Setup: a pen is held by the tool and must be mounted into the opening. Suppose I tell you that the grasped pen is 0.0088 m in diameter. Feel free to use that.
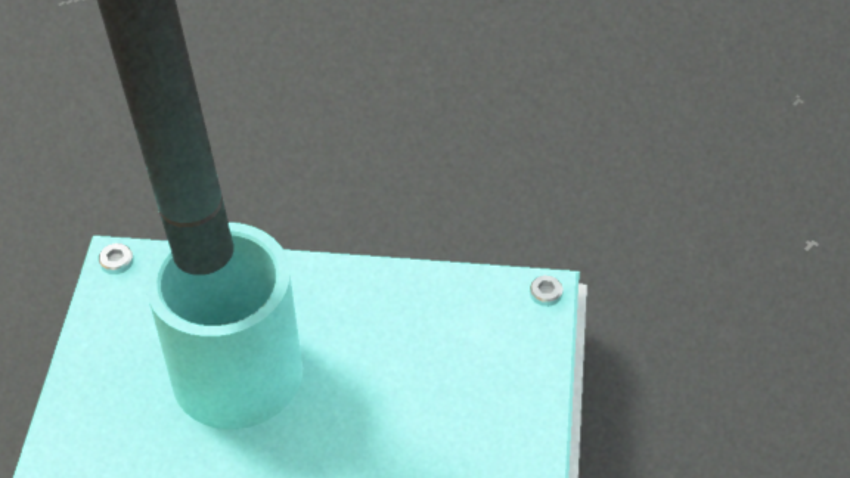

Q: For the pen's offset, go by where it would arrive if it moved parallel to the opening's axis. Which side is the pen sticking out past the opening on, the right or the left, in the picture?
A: left

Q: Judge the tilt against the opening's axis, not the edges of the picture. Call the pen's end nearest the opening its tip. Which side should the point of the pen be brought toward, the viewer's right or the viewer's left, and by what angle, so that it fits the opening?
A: The viewer's left, 2°

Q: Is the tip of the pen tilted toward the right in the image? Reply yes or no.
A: yes

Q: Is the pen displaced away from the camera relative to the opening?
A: Yes
